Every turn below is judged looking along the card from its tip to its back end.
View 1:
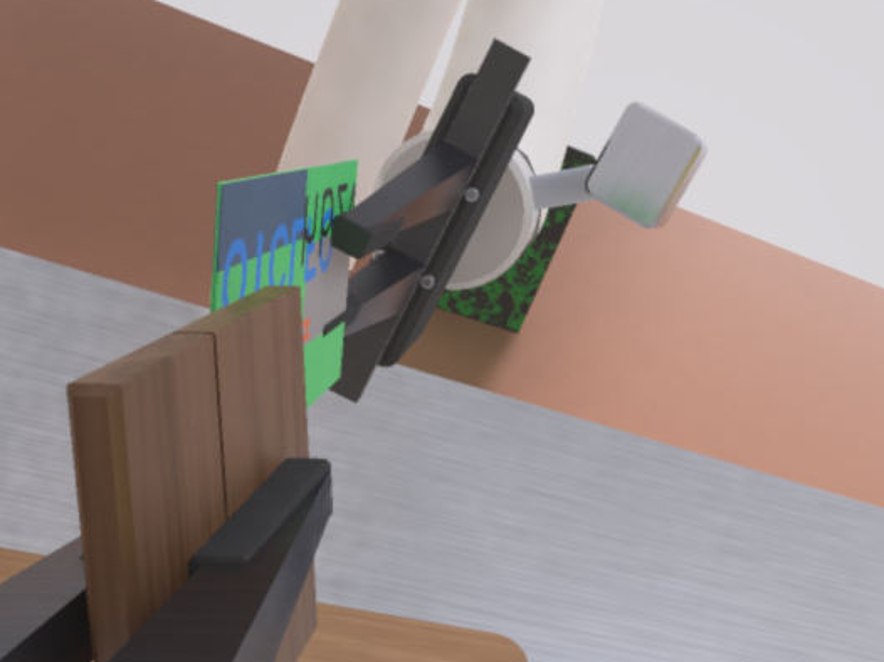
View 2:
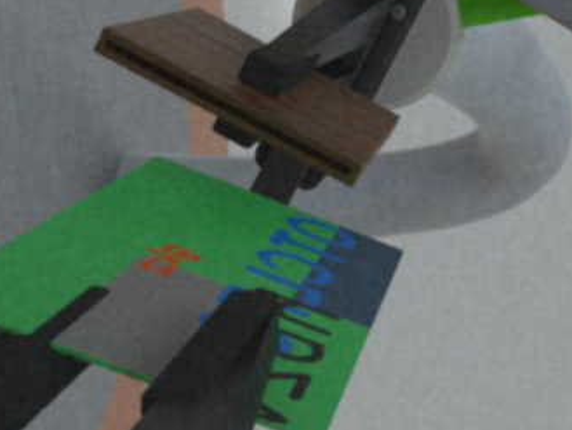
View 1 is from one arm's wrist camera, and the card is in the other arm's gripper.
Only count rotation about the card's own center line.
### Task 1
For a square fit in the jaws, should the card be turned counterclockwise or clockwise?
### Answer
clockwise

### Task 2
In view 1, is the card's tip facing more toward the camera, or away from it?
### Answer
toward
